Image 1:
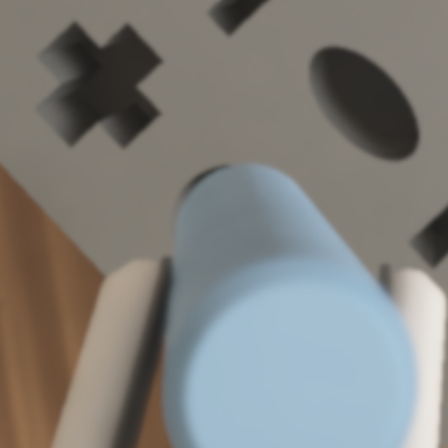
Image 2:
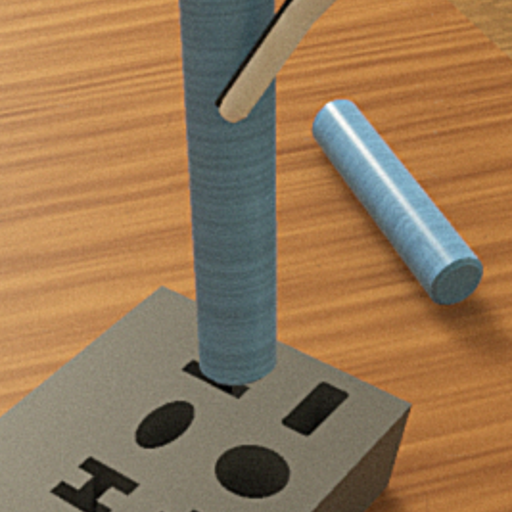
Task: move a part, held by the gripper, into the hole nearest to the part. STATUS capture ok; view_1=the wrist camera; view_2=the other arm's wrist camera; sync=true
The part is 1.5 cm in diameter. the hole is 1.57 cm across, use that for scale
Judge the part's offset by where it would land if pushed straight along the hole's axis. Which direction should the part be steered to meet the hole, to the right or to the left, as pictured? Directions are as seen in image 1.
It should be steered to the left.
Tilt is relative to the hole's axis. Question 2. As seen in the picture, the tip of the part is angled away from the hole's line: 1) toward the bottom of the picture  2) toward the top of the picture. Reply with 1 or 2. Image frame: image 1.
1
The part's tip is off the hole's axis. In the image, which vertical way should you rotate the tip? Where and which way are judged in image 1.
Up
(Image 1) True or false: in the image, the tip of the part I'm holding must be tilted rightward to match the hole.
True
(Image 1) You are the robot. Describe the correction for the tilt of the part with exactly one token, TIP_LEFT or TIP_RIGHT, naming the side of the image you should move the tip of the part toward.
TIP_RIGHT
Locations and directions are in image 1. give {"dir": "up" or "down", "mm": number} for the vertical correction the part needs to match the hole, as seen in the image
{"dir": "down", "mm": 4.3}
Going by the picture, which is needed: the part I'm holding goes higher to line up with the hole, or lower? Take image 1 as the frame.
lower
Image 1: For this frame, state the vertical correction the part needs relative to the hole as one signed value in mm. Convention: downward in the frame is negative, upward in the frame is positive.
-4.3 mm
